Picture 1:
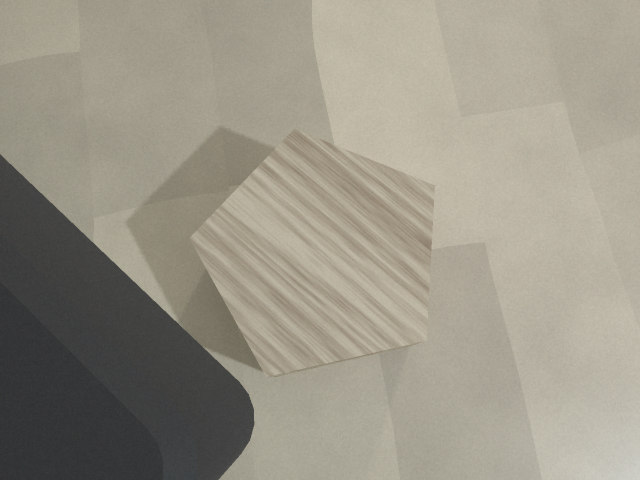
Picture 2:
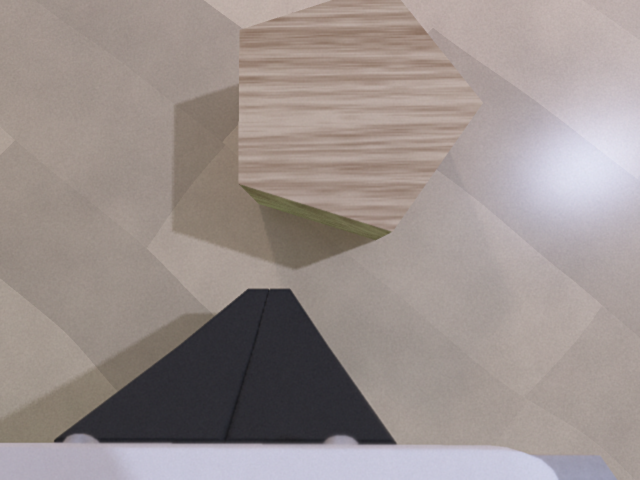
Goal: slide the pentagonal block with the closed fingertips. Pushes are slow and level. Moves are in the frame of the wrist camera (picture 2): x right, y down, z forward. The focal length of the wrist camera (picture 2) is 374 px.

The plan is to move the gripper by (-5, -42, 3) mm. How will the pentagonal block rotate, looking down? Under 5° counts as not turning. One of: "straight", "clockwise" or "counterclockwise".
clockwise

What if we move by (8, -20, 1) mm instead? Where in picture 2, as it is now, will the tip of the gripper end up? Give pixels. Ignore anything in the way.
(300, 226)

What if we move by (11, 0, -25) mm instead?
(306, 313)

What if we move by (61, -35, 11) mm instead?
(471, 176)

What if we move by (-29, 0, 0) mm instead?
(166, 296)
